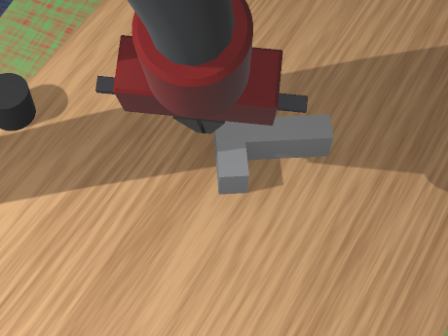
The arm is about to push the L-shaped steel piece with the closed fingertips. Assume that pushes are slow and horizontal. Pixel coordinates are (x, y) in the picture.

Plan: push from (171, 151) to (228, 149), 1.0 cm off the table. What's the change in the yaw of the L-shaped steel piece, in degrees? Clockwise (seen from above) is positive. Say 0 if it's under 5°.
0
